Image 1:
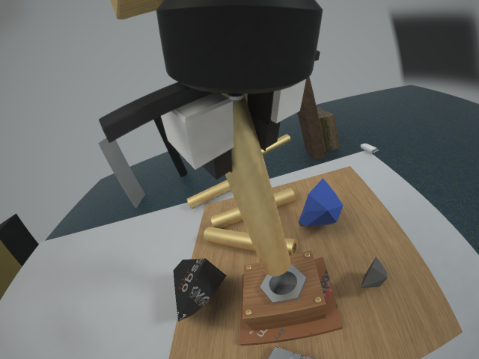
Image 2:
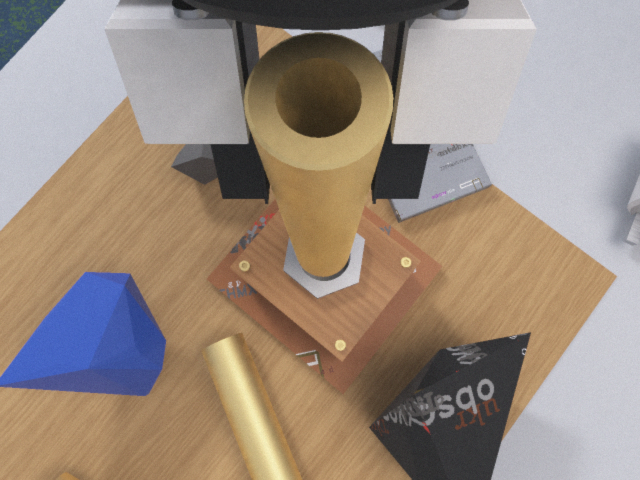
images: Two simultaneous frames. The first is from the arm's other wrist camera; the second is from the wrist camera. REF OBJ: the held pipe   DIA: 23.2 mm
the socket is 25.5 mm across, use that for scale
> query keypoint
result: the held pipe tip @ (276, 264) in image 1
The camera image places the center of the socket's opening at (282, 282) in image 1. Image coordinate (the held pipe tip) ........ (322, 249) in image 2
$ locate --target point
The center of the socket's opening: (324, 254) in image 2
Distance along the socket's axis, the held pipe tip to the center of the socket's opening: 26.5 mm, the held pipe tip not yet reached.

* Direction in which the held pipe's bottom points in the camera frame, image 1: [0.30, 0.84, 0.46]
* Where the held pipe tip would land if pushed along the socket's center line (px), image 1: (282, 280)
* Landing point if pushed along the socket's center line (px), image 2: (322, 258)
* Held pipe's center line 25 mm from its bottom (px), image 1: (270, 244)
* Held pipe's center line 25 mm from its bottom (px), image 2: (322, 238)
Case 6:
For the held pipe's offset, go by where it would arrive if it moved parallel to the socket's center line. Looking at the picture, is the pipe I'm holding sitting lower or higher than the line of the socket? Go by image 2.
lower
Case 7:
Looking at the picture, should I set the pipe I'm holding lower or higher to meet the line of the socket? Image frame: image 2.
higher
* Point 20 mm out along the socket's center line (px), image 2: (324, 247)
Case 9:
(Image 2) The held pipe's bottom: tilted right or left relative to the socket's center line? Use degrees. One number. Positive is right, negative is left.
1
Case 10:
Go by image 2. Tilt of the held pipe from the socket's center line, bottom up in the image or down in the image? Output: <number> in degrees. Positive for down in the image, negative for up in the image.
1
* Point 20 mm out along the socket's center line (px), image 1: (278, 270)
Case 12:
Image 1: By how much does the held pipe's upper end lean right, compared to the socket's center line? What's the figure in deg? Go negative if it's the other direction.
1
